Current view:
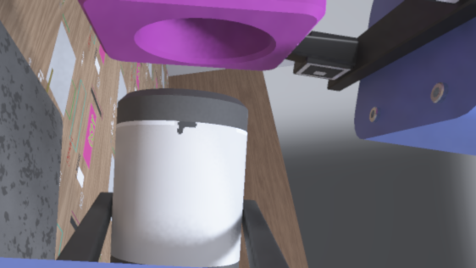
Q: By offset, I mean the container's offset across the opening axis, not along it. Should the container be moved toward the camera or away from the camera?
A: away from the camera
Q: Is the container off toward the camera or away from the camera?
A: toward the camera
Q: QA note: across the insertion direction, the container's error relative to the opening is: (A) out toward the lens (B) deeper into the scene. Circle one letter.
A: A
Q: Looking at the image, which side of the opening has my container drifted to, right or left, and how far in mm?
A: Left, 5.1 mm
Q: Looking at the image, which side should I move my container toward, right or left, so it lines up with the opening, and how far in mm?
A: Right, 5.1 mm
